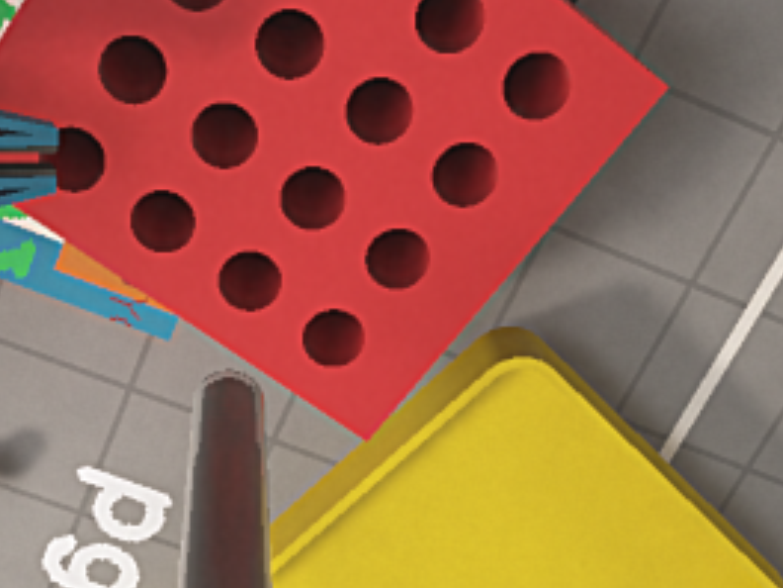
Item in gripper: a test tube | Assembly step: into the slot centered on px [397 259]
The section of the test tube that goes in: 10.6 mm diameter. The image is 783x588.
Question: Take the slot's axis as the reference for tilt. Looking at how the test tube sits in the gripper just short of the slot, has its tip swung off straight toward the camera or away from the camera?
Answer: Its tip has swung 2° away from the camera.
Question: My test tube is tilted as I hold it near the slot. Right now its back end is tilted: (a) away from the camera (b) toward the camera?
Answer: b
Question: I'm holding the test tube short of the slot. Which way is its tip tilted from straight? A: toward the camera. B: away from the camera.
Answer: B
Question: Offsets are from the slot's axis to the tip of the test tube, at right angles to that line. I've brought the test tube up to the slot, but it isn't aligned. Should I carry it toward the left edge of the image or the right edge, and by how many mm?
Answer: The right edge, 29.6 mm
